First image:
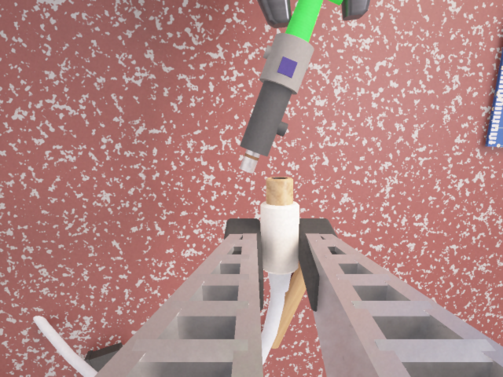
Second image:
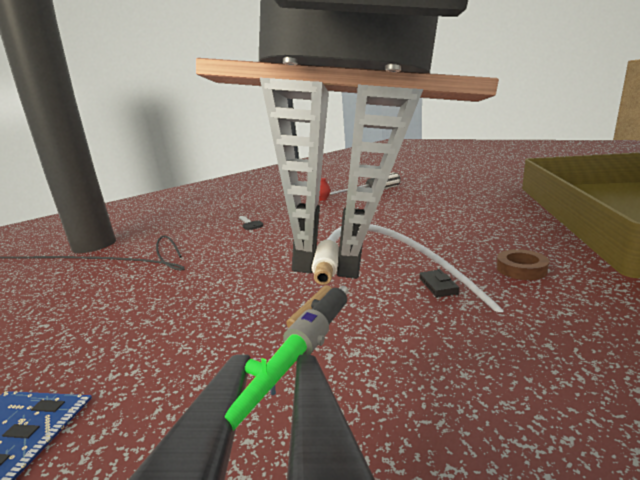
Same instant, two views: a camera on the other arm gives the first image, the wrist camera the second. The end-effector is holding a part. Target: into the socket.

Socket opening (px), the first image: [279, 178]
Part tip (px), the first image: [246, 170]
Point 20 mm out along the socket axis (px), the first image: [279, 97]
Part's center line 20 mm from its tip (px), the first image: [273, 98]
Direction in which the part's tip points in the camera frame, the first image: [-0.36, 0.92, 0.14]
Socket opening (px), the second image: [322, 277]
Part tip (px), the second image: [343, 289]
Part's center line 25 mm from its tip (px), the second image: [312, 326]
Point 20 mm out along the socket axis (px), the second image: [316, 309]
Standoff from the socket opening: 1.6 mm
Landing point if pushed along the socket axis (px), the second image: [344, 287]
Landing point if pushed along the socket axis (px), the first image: [246, 177]
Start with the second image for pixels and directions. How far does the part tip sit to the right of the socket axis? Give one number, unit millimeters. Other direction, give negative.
8.7
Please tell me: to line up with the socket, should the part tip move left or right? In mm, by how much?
Left, 8.7 mm
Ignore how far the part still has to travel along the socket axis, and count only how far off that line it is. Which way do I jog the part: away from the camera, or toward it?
toward
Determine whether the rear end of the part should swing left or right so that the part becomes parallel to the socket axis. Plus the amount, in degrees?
Right, 21°
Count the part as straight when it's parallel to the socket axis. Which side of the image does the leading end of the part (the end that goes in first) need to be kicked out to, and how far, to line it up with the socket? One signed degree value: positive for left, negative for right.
21°
